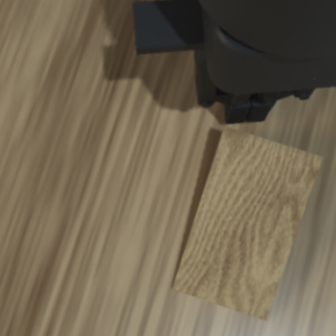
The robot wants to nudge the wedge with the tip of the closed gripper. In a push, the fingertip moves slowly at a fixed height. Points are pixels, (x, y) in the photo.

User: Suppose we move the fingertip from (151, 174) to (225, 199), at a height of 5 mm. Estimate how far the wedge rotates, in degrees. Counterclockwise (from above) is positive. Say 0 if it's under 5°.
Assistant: 0

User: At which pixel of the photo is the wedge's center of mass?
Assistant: (250, 205)

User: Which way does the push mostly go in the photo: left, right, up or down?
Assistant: right
